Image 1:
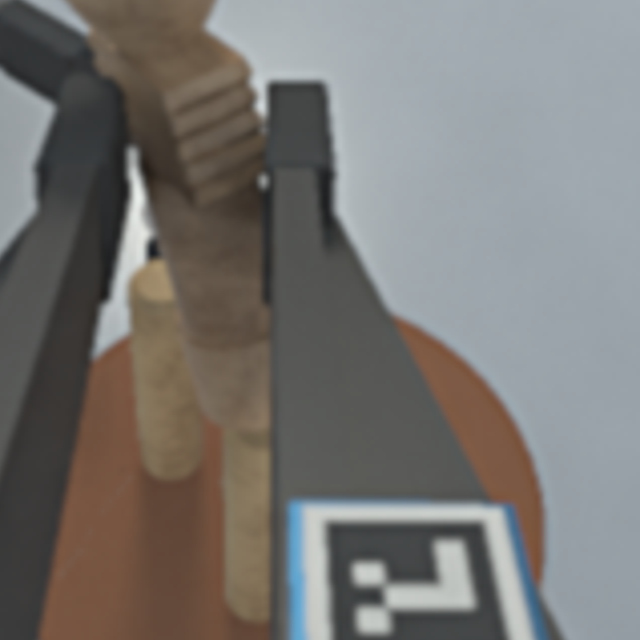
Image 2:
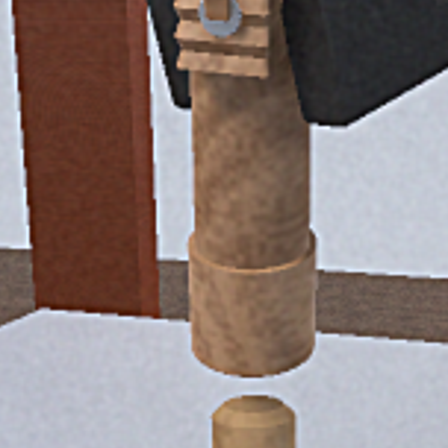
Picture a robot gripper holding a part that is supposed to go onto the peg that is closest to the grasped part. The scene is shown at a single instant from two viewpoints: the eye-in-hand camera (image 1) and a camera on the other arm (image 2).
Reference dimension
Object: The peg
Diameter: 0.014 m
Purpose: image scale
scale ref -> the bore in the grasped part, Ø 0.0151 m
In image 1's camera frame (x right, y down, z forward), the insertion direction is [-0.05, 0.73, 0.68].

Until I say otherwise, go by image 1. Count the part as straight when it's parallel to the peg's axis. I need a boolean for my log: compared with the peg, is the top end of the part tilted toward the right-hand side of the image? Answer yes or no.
no
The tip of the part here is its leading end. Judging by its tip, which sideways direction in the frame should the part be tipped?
Left
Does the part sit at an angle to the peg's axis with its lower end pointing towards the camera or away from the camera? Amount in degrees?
towards, 10°
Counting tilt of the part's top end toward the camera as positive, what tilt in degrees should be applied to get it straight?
10°
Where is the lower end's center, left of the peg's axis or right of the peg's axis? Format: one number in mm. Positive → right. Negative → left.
-1.4
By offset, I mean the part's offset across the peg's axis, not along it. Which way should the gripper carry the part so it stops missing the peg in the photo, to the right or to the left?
It should carry it to the right.
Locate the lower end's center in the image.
(257, 386)
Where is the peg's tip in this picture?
(264, 425)
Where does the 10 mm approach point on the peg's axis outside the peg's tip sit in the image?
(265, 392)
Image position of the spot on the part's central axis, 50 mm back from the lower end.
(191, 146)
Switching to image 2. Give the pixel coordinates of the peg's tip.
(253, 403)
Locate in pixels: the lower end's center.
(253, 346)
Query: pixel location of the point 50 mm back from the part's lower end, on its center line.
(251, 33)
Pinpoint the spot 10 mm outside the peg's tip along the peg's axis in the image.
(252, 344)
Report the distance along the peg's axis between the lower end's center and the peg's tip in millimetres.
10.2 mm
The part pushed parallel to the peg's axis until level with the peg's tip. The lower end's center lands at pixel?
(253, 406)
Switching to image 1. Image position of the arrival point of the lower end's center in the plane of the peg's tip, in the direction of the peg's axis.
(256, 420)
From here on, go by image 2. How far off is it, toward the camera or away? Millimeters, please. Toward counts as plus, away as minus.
+1.7 mm
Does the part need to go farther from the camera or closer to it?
Farther from the camera, by 1.7 mm.
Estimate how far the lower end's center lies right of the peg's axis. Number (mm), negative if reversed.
0.1
